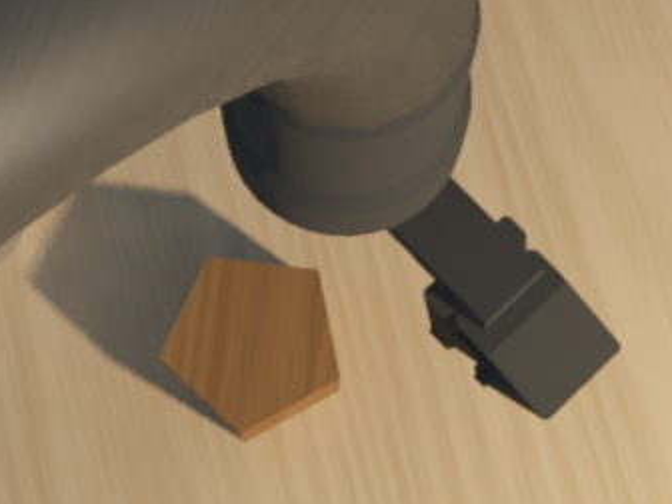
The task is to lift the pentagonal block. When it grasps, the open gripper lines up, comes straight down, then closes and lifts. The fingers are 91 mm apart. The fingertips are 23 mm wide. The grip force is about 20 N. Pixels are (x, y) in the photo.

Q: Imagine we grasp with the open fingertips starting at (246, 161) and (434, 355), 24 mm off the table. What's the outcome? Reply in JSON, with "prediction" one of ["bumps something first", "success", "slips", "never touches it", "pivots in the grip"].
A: {"prediction": "slips"}
